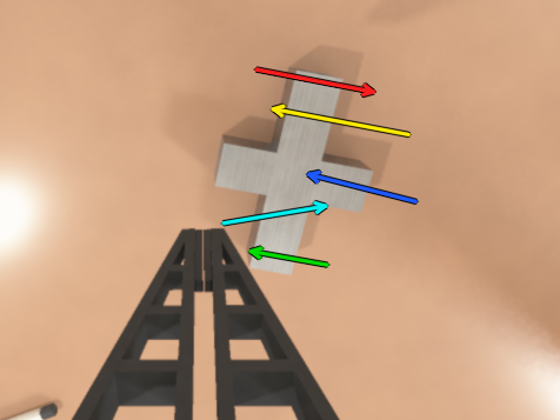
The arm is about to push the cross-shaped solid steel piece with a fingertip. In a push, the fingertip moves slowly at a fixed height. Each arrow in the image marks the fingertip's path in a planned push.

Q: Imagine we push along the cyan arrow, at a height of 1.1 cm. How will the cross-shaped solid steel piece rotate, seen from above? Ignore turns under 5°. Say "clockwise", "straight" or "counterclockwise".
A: counterclockwise
